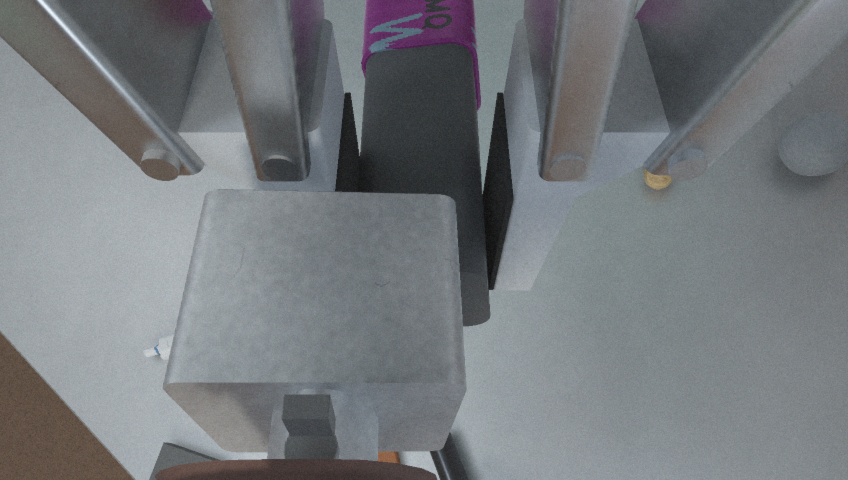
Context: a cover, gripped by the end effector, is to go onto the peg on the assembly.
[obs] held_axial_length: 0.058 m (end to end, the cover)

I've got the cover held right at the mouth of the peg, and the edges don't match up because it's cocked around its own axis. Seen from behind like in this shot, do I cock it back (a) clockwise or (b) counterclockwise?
b
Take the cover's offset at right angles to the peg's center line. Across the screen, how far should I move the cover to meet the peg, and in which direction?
13.2 mm to the right
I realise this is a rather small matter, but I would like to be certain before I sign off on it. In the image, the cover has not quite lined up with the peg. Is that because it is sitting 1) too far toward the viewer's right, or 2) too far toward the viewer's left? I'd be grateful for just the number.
2
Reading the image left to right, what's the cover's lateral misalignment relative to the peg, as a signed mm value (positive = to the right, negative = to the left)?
-13.2 mm
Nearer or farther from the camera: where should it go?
farther
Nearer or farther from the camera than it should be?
nearer
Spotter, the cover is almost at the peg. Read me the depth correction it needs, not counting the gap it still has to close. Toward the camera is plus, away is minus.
-23.3 mm
